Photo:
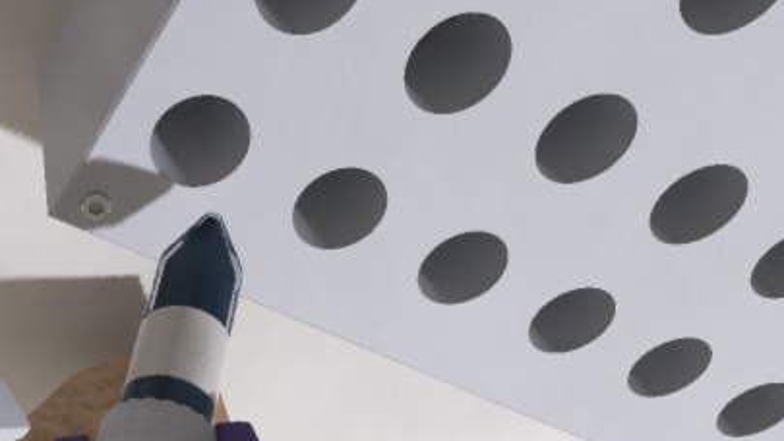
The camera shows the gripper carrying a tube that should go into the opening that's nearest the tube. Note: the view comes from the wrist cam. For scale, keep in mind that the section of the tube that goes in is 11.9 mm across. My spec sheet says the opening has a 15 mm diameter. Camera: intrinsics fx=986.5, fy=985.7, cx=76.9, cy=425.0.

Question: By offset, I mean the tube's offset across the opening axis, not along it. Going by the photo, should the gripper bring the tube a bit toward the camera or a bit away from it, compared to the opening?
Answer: A bit toward the camera, 7.0 mm.
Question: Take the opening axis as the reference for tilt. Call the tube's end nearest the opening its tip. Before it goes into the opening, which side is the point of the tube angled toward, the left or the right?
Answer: It's angled toward the right.
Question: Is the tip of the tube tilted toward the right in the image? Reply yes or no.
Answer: yes
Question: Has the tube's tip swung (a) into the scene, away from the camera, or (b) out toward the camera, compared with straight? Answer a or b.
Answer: b
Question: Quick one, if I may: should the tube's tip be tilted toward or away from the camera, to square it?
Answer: Away
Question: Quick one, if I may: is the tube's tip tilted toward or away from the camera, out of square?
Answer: Toward
